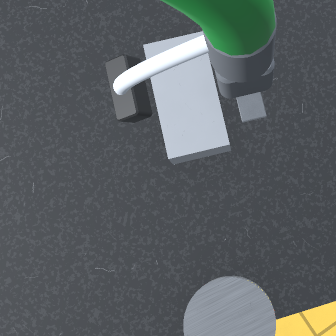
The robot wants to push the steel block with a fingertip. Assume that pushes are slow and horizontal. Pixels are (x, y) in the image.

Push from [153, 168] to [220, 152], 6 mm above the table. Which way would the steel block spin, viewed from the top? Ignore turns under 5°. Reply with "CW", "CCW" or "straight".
CCW
